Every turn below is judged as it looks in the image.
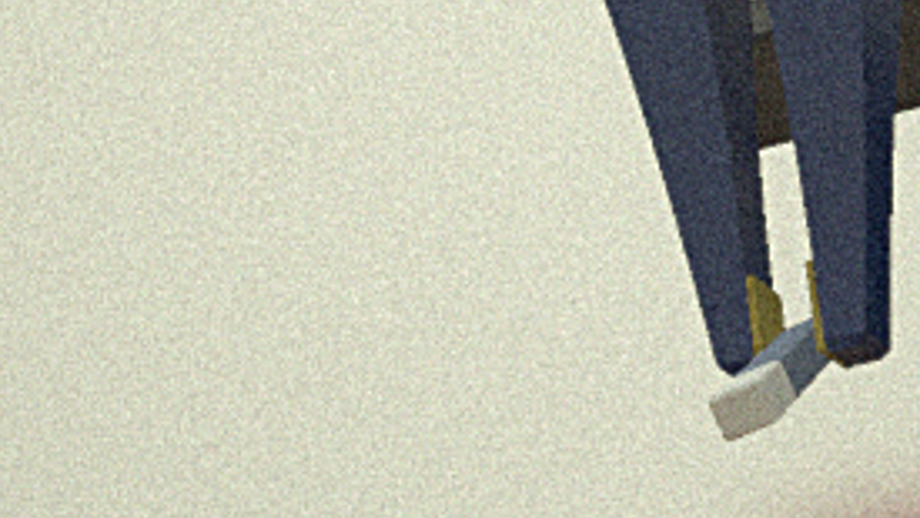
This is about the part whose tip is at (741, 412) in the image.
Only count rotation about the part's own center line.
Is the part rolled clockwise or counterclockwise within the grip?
counterclockwise
